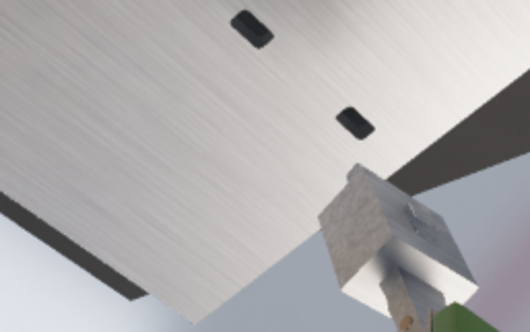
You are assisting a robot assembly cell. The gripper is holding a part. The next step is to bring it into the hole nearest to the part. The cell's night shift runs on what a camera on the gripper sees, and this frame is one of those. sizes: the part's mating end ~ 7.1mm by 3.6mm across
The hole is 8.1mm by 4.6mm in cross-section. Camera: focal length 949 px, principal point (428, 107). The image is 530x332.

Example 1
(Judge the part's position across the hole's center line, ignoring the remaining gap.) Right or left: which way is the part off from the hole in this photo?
It's off to the right.
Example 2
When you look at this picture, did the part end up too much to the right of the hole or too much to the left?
right
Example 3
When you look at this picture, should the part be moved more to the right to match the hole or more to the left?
left
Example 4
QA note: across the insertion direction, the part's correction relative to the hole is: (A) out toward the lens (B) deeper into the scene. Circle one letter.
B
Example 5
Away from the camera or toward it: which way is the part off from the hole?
toward
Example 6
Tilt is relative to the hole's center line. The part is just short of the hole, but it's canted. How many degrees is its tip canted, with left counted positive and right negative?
+10°
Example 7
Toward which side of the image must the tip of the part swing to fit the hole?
Right
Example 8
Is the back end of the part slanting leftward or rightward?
It slants rightward.
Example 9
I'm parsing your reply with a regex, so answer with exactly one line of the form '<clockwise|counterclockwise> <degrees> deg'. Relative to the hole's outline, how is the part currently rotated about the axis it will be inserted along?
counterclockwise 6 deg
